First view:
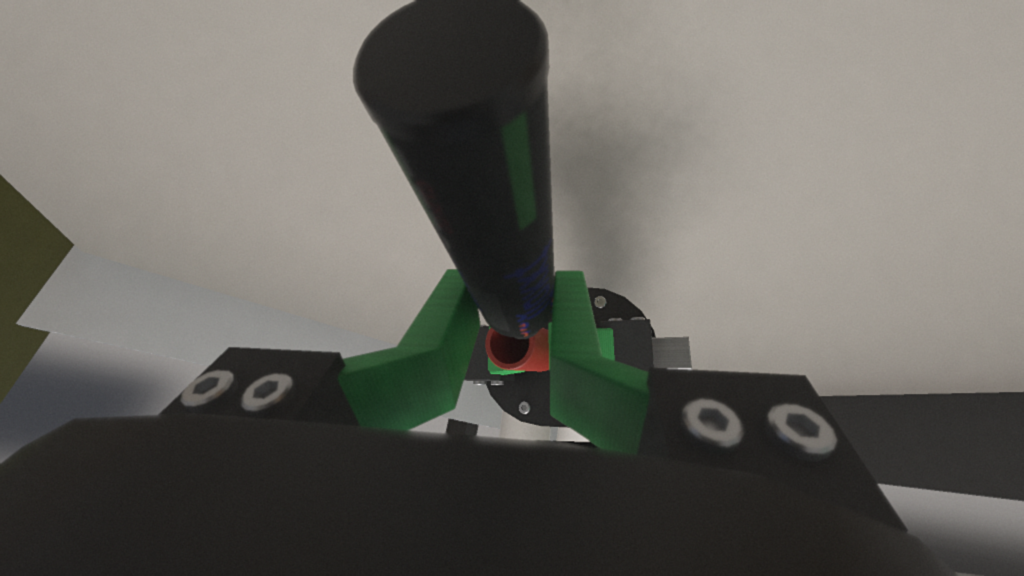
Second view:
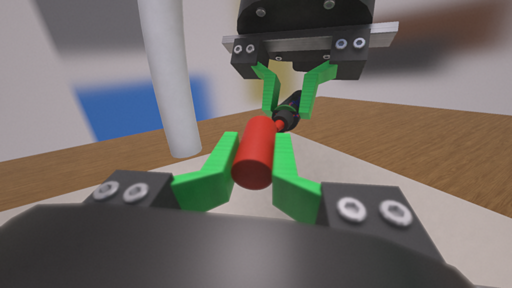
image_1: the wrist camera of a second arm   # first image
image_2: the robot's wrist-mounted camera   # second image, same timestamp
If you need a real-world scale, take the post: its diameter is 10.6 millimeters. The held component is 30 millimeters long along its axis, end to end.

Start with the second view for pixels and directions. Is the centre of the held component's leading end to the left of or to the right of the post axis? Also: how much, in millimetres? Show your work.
Leading end at (261, 129), post at (275, 129)
Gap along the axis ≈ 6.2 mm
Pushed straight on, it lands at (265, 125)
Its miss has a component of 9.8 px to the left
Scale that way ≈ 1.97 px/mm
Offset = 9.8 / 1.97 = 5.0 mm
Answer: 5.0 mm left
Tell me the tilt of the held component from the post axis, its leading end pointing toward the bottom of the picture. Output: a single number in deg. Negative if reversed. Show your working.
Leading end at (261, 129)
20 mm back along its center line: (255, 157)
If it were straight, that would be at (243, 147)
The difference has a component of 9.0 px toward the bottom of the picture
At about 2.35 px/mm, that's 9.0 / 2.35 = 3.8 mm
Its tail end leans asin(3.8 / 20) = 11° that way, so its leading end points toward the top of the picture
Answer: -11
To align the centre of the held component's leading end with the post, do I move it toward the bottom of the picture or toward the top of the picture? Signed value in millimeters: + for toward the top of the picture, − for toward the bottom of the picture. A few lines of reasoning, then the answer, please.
Leading end at (261, 129), post at (275, 129)
Gap along the axis ≈ 6.2 mm
Pushed straight on, it lands at (265, 125)
Its miss has a component of 3.1 px toward the top of the picture
Scale that way ≈ 1.92 px/mm
Offset = 3.1 / 1.92 = 1.6 mm
Answer: -1.6
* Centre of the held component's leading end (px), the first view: (509, 342)
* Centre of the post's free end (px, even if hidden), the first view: (525, 329)
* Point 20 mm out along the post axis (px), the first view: (531, 350)
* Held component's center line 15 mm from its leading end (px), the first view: (526, 346)
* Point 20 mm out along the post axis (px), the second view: (261, 146)
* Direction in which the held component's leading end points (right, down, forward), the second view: [0.13, -0.59, 0.80]
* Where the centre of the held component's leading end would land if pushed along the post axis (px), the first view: (506, 335)
